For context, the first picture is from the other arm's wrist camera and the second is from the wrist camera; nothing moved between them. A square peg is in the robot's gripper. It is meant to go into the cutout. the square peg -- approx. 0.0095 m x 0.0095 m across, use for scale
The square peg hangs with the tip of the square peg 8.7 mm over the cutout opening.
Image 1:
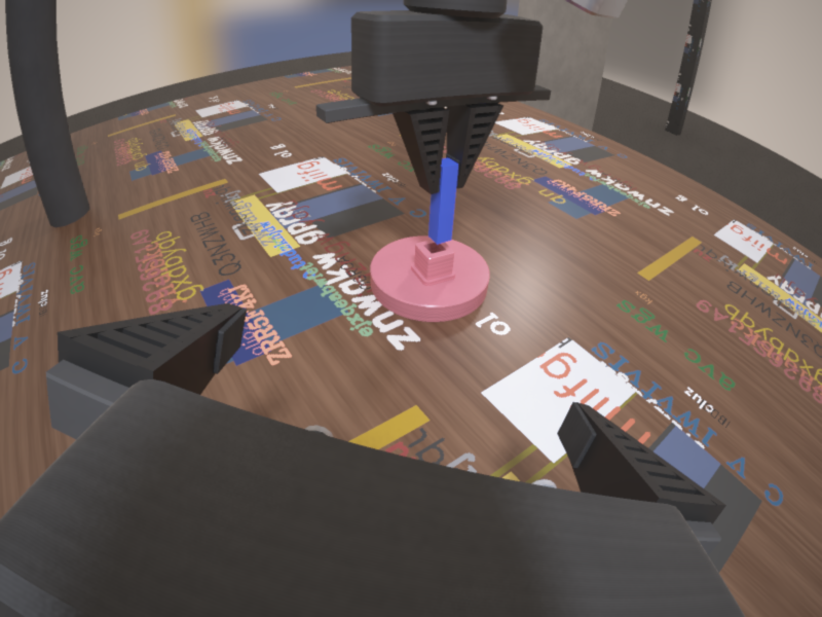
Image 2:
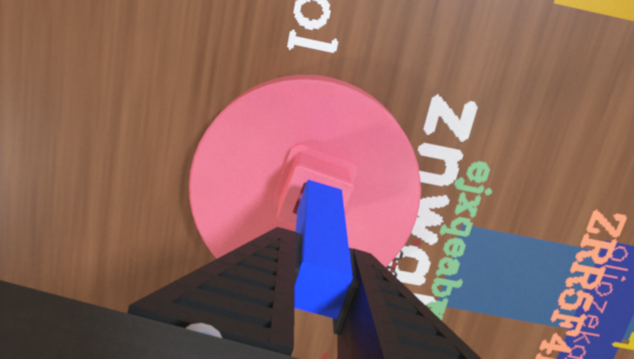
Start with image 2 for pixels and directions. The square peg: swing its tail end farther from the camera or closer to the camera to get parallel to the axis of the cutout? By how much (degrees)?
0°
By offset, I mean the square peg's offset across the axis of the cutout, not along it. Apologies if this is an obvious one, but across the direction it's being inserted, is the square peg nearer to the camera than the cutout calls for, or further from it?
nearer
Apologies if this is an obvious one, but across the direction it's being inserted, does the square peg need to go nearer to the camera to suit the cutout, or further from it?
further
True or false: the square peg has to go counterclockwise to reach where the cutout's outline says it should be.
False.
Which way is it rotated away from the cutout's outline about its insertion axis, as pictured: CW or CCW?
CCW
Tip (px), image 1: (439, 238)
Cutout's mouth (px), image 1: (434, 247)
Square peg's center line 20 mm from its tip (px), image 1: (442, 206)
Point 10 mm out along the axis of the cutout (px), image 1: (436, 232)
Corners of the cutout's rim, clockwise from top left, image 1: (423, 245), (438, 241), (446, 250), (431, 253)
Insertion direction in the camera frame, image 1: [-0.04, 0.76, 0.65]
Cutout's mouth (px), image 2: (314, 203)
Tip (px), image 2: (319, 200)
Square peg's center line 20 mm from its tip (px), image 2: (319, 233)
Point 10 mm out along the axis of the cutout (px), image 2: (314, 217)
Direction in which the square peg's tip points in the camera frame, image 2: [0.00, -0.32, 0.95]
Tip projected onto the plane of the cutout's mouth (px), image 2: (319, 189)
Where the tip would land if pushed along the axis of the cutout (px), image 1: (438, 251)
